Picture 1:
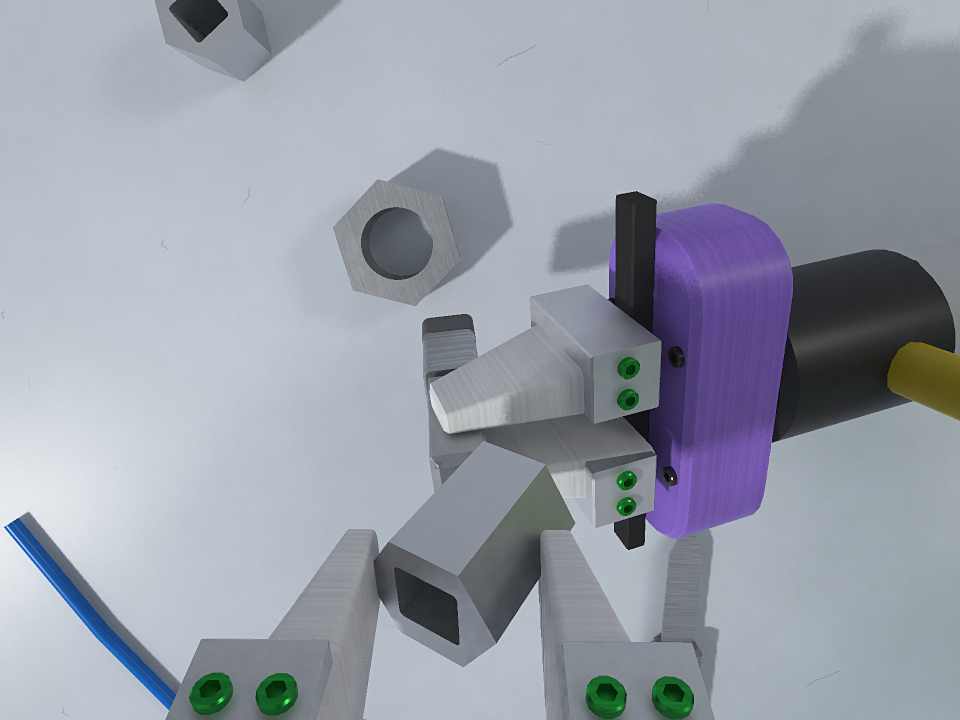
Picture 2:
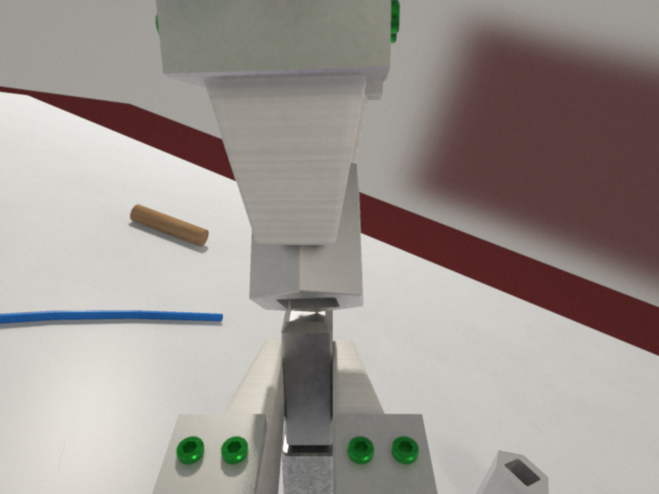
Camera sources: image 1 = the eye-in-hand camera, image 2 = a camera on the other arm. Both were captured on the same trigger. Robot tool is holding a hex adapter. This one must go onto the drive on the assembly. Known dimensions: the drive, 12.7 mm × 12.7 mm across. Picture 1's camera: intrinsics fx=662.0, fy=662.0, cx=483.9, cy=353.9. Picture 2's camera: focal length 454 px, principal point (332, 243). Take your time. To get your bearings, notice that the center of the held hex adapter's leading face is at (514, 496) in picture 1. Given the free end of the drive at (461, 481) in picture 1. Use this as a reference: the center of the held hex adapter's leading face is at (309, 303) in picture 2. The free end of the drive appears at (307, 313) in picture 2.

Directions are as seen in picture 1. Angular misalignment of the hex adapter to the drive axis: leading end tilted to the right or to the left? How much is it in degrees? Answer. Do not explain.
right, 36°
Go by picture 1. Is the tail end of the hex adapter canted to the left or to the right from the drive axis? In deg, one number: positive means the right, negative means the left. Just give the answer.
-36
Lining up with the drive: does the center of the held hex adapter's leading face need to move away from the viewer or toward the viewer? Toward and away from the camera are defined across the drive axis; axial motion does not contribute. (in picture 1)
away
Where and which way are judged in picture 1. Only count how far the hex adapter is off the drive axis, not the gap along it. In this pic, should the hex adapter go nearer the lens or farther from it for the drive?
Farther
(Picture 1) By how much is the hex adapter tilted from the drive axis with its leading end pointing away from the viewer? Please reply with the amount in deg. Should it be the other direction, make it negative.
0
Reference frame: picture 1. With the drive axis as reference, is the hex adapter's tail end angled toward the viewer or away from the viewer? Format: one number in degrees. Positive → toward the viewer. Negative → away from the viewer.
0
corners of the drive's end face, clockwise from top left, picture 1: (434, 465), (483, 459), (487, 497), (440, 503)
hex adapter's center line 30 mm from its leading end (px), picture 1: (429, 602)
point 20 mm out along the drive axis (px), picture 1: (467, 548)
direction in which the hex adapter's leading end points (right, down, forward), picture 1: [0.52, -0.46, 0.72]
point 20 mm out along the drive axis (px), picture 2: (306, 239)
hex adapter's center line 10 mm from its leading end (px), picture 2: (309, 261)
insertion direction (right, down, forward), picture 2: [0.00, 0.94, 0.33]
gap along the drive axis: 8.2 mm
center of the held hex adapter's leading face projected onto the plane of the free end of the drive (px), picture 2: (310, 334)
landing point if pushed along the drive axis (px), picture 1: (509, 472)
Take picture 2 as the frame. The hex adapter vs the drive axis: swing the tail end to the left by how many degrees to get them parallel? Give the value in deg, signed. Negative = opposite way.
+1
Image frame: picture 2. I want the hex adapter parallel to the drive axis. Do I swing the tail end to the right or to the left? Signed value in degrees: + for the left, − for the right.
+1
